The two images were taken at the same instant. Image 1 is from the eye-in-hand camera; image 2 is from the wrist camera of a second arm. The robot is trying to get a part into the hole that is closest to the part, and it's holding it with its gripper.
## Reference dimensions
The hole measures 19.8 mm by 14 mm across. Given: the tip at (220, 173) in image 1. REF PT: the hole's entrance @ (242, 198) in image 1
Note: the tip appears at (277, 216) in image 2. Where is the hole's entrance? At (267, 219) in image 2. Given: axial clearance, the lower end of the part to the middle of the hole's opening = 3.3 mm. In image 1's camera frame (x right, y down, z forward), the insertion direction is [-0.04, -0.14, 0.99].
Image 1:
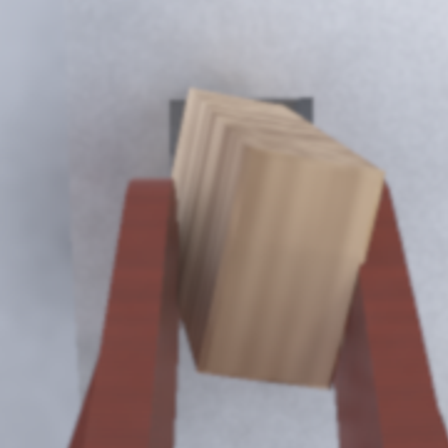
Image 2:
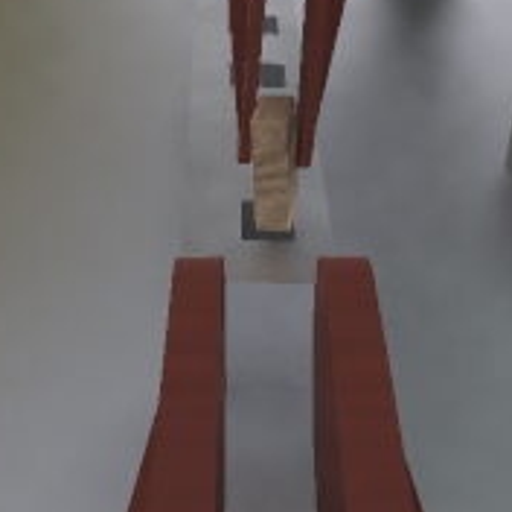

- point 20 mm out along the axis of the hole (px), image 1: (261, 256)
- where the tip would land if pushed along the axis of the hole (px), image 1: (218, 166)
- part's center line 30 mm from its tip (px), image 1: (285, 267)

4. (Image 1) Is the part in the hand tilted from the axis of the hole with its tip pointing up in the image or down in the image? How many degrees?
up, 0.3 deg
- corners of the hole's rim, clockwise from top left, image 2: (240, 199), (291, 201), (295, 241), (242, 240)
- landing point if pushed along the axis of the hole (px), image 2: (276, 226)
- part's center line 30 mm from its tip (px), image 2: (273, 114)

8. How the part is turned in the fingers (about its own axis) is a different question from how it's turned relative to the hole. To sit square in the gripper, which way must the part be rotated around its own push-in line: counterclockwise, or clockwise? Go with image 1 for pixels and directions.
It must be rotated counterclockwise, by 12.2 degrees.

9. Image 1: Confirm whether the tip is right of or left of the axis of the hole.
left

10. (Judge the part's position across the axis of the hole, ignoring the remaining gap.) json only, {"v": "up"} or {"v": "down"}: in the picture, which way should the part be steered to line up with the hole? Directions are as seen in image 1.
{"v": "down"}

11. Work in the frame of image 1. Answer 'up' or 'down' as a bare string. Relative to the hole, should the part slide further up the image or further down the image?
down

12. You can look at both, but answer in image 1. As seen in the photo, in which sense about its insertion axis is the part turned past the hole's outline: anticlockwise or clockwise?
clockwise

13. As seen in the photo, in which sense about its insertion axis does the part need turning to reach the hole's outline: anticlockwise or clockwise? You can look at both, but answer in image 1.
anticlockwise

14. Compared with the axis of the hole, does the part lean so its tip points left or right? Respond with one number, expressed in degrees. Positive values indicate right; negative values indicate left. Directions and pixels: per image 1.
-5.0

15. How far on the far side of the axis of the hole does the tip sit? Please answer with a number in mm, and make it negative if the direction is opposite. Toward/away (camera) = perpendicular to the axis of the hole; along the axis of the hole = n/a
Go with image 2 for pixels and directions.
-3
